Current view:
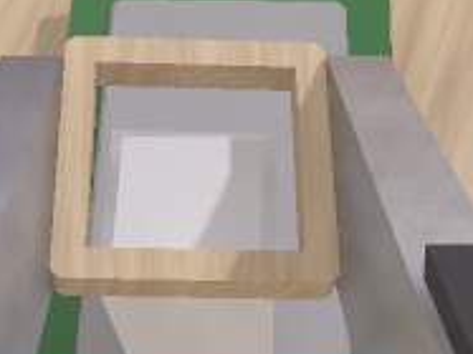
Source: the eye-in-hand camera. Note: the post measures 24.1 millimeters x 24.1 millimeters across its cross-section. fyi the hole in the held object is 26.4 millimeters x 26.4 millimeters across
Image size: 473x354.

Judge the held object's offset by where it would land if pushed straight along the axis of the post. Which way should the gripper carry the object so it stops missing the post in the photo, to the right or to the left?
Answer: It should carry it to the left.
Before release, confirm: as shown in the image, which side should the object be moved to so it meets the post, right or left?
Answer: Left
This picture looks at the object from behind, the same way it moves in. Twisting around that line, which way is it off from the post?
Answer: Counterclockwise.
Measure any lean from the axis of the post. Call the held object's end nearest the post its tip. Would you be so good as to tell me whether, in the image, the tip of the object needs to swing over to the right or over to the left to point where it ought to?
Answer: It needs to swing 7° over to the right.
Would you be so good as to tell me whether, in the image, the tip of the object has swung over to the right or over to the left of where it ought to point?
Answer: It has swung 7° over to the left.
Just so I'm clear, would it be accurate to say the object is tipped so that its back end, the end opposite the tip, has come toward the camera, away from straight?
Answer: No
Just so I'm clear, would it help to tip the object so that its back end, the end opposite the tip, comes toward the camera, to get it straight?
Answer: Yes
